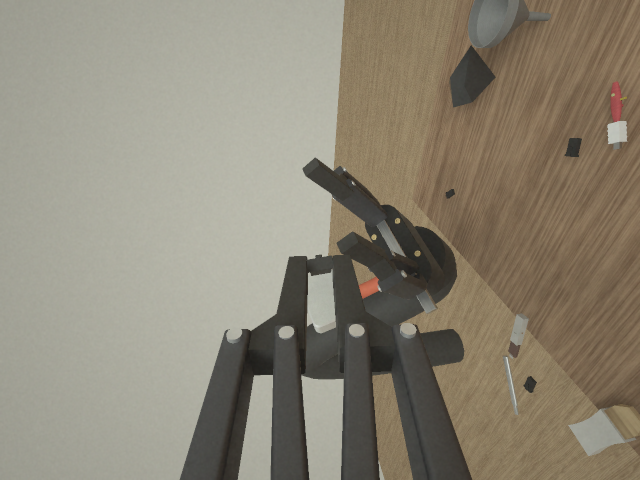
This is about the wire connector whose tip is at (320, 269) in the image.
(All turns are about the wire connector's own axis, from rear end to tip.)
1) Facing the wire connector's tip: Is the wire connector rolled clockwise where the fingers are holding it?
Yes
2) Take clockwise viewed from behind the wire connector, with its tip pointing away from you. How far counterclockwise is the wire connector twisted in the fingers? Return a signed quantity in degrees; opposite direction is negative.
9
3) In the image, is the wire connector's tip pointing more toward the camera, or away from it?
Away
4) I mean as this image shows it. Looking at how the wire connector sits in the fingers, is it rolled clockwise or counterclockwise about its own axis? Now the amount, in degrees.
9 deg counterclockwise
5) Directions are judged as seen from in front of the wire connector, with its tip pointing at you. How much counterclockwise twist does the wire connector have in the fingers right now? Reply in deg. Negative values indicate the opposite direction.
-9
